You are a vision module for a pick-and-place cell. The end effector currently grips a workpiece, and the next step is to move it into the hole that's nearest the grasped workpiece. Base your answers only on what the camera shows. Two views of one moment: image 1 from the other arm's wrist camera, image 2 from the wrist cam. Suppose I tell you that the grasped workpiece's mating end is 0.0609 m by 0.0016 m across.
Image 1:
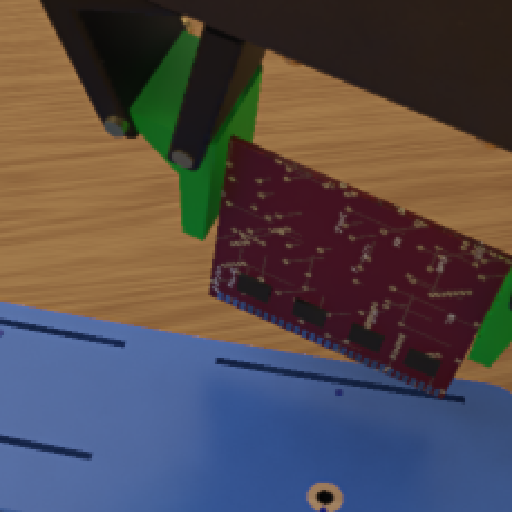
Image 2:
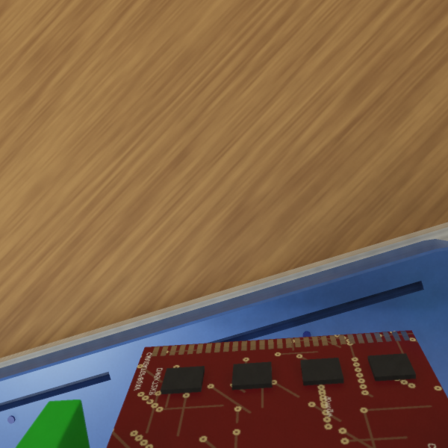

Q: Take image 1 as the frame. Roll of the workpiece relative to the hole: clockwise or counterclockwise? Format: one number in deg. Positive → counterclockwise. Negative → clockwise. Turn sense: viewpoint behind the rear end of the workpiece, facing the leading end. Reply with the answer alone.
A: -15
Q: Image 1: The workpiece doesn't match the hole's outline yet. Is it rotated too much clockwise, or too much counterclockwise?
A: It's rotated too much clockwise.
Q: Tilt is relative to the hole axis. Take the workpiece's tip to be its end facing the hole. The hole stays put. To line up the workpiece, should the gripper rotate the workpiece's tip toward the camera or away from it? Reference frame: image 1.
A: Rotate the tip 16° toward the camera.
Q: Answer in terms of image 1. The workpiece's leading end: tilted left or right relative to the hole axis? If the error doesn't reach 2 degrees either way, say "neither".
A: Left
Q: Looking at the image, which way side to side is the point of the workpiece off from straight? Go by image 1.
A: Left
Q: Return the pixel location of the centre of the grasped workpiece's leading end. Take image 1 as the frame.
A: [325, 344]
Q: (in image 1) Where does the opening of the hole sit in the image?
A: [340, 380]
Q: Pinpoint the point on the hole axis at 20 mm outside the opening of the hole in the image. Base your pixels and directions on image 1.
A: [352, 324]
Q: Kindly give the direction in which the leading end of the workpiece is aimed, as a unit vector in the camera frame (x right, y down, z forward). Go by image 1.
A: [-0.09, 0.58, 0.81]
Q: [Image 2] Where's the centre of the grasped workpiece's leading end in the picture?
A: [277, 341]
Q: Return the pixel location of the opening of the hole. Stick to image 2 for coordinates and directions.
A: [301, 320]
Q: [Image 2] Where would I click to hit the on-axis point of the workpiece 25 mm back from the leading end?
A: [282, 421]
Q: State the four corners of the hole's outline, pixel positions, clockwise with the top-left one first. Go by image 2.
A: [188, 348], [419, 281], [422, 289], [191, 356]
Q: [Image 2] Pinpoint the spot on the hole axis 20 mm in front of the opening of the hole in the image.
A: [297, 348]
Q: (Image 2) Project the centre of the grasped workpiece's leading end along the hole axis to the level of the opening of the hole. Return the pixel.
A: [282, 325]
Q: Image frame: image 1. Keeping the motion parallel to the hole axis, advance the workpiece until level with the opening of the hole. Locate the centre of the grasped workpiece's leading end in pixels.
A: [319, 377]
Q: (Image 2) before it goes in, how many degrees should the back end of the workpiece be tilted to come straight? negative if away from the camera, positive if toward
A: +12°
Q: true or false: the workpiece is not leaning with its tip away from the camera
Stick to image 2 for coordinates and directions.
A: true
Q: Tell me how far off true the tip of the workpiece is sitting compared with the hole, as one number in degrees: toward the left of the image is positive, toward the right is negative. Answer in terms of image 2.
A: 10°
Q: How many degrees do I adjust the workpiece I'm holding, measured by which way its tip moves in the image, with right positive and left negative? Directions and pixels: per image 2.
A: 10°
